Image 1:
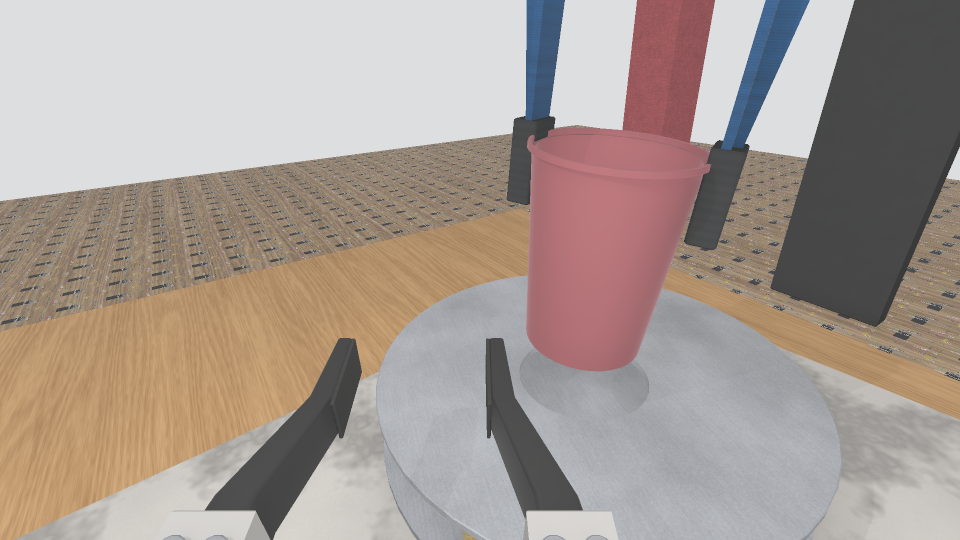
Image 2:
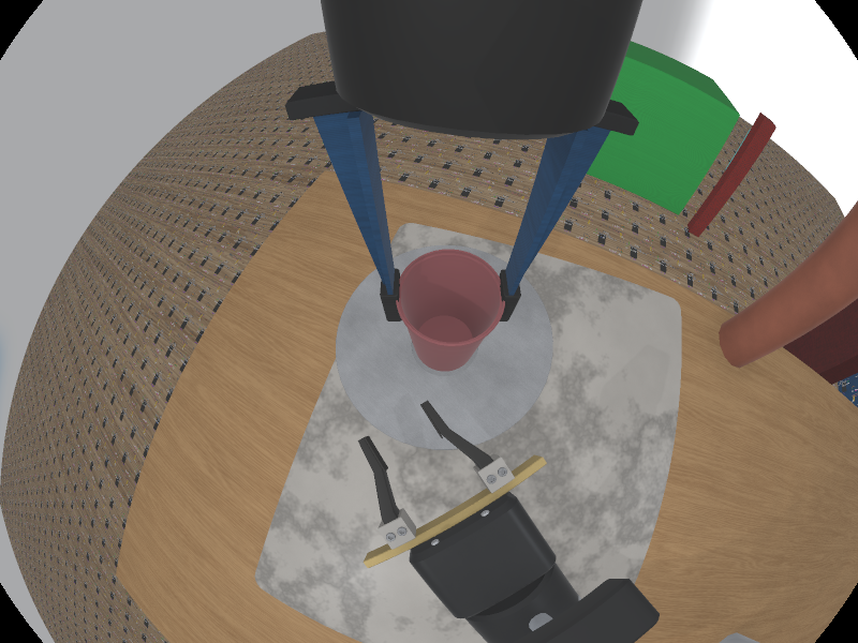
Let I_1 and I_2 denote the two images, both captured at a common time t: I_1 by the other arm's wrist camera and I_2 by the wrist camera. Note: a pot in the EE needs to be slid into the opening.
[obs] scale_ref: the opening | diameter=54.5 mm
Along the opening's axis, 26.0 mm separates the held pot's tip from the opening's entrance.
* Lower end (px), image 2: x=444, y=342
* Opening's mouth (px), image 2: x=444, y=343
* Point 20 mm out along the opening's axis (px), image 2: x=443, y=334
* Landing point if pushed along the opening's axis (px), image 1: x=576, y=386
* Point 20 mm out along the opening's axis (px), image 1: x=586, y=335
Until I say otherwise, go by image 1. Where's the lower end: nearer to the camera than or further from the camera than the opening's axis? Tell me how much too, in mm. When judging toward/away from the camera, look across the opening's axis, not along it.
Nearer, 8.2 mm
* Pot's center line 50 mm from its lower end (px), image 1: x=604, y=214
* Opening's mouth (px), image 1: x=582, y=374
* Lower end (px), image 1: x=581, y=333
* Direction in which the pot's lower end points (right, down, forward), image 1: [-0.04, 0.88, 0.48]
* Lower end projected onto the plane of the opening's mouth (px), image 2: x=445, y=353
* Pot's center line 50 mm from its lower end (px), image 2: x=448, y=312
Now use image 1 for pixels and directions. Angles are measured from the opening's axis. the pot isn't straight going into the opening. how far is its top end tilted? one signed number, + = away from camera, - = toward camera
-2°
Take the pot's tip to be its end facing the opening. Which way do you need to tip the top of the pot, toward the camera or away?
away
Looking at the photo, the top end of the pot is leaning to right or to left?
right
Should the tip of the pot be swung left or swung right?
It should be swung right.
